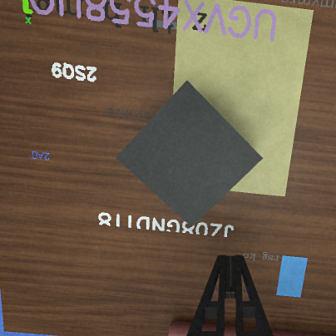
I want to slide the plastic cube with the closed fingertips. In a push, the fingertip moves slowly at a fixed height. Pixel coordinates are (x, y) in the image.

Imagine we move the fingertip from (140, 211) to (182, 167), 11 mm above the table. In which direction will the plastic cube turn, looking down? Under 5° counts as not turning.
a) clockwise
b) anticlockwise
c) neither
c
